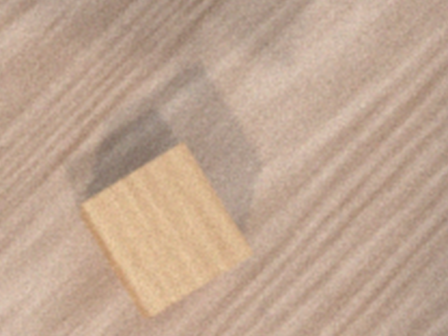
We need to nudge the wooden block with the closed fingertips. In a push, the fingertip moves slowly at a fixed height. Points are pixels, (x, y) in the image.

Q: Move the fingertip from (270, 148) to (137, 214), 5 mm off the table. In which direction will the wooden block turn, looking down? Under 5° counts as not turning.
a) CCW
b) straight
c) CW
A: a
